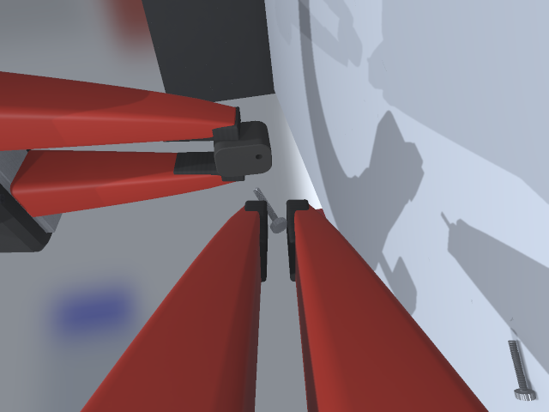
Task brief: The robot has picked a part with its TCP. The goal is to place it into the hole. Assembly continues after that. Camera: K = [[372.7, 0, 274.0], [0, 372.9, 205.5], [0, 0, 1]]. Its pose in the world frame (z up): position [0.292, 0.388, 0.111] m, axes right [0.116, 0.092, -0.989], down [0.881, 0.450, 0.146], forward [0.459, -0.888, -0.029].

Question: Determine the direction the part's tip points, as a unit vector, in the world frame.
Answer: [-0.44, -0.83, 0.34]
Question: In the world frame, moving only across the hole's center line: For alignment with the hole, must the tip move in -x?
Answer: no
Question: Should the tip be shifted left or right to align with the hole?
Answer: right
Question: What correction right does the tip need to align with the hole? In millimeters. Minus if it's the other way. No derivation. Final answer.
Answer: 3.3
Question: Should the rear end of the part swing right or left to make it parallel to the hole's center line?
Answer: left
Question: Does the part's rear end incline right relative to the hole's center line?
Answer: yes
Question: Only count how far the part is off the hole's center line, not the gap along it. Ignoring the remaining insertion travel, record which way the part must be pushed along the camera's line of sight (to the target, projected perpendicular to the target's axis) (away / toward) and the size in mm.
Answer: Away, 7.6 mm
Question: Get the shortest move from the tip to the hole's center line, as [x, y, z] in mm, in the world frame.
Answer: [6.9, -3.3, -3.3]
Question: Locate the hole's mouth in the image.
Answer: (259, 156)
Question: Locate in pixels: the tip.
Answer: (256, 189)
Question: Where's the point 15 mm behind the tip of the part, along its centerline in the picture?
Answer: (272, 214)
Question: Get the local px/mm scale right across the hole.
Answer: 2.0
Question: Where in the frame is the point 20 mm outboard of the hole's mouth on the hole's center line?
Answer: (263, 187)
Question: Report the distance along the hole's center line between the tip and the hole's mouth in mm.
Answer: 26.8 mm
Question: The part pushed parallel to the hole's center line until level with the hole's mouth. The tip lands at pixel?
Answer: (250, 146)
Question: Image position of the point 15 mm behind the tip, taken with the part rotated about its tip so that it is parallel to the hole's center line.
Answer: (259, 217)
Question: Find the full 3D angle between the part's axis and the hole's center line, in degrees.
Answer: 21
